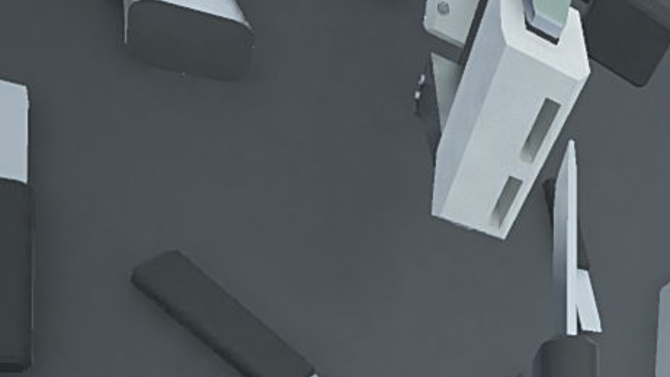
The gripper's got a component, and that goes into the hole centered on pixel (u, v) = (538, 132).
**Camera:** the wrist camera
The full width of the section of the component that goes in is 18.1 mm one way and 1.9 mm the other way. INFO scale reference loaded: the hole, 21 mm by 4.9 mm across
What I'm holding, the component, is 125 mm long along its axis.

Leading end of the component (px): [564, 162]
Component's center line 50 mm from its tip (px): [563, 350]
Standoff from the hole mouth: 28.2 mm
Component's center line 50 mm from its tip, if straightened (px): [582, 308]
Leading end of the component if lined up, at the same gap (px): [543, 193]
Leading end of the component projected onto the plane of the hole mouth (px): [557, 102]
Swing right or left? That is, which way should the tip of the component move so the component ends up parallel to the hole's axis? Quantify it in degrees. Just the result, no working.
Left, 6°
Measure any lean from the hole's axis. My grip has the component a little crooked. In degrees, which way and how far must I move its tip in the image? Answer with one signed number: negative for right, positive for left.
6°
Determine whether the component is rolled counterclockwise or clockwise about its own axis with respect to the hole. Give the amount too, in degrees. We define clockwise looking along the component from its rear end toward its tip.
Counterclockwise, 16°
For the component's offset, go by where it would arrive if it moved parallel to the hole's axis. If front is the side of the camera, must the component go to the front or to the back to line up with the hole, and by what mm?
To the back, 8.6 mm.
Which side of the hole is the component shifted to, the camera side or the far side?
The camera side, 8.6 mm.
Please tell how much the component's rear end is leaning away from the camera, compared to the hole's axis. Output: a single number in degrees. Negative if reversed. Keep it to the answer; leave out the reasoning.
20
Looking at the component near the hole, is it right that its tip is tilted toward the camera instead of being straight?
Yes
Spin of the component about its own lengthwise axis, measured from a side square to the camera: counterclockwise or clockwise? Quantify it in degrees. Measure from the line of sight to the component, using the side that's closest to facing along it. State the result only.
Clockwise, 11°
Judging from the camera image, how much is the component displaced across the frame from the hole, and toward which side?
6.3 mm toward the right
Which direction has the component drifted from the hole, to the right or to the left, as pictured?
It has drifted to the right.
